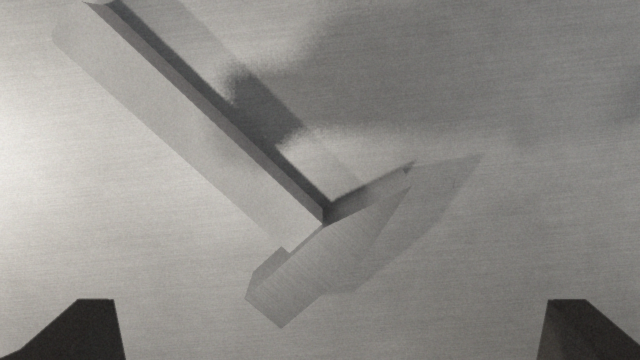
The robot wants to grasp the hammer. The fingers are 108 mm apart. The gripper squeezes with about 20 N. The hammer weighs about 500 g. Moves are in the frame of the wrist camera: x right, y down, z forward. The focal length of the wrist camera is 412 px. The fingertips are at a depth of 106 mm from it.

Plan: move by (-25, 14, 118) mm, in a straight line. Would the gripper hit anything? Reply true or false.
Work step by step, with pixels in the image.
Path of the gripper's tip: (328, 336) to (278, 280)
Height above the table: 124 mm to 17 mm
Nothing is in the way.
Answer: false

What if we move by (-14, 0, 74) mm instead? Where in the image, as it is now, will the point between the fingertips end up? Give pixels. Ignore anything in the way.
(294, 272)

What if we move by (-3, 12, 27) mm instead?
(317, 342)

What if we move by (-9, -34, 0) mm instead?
(295, 204)

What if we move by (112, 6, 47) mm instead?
(626, 305)
